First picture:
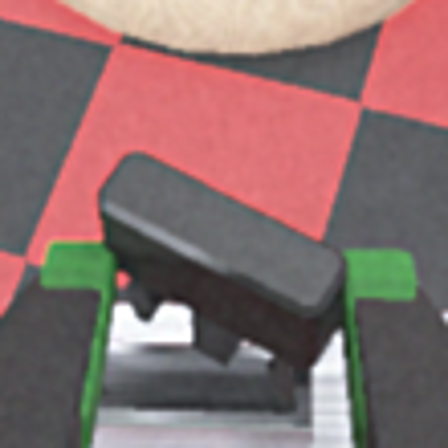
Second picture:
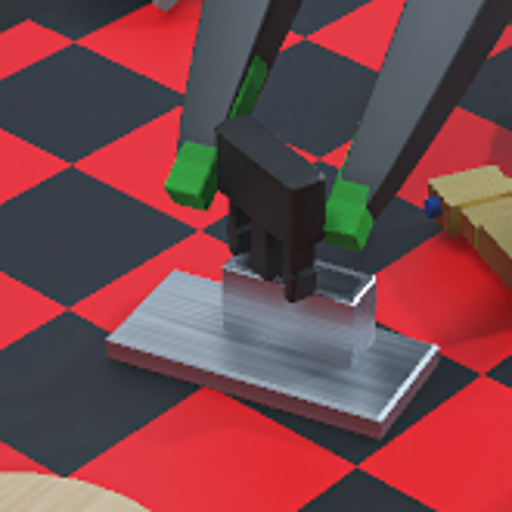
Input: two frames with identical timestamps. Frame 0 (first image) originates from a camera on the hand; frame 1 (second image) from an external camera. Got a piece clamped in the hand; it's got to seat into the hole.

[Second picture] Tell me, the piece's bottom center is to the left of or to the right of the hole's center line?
left
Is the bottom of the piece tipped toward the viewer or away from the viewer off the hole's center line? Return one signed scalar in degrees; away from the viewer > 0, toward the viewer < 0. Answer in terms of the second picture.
0
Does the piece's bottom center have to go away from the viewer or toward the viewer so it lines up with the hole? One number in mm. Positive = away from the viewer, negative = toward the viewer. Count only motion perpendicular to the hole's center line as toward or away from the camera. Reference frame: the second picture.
3.4
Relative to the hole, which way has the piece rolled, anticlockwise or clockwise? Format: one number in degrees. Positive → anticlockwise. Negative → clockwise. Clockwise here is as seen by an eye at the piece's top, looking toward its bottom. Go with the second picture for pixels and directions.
-29
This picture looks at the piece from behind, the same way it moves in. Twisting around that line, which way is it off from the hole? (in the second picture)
Clockwise.
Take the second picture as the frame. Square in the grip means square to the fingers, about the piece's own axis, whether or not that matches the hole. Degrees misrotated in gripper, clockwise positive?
+29°
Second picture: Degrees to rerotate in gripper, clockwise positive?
-29°
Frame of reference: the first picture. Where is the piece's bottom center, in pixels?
(222, 339)
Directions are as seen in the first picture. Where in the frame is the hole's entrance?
(192, 383)
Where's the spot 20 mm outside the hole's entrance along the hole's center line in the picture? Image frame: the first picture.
(187, 324)
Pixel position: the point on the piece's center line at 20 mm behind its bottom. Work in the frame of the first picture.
(220, 277)
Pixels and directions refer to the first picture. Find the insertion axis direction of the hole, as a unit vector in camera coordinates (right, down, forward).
[0.02, 0.56, 0.83]
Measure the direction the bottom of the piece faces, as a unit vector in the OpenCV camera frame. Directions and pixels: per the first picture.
[0.02, 0.56, 0.83]
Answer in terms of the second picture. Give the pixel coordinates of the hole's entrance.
(299, 271)
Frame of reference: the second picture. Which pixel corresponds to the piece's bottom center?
(271, 272)
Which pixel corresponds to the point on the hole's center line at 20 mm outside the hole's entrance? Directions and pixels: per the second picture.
(298, 199)
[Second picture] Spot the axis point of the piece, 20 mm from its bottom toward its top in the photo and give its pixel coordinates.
(270, 200)
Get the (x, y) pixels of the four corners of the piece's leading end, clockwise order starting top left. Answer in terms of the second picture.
(228, 251), (253, 242), (316, 293), (290, 304)
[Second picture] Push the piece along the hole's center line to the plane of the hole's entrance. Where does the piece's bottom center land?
(272, 279)
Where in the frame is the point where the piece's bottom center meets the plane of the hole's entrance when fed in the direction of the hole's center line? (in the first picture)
(222, 345)
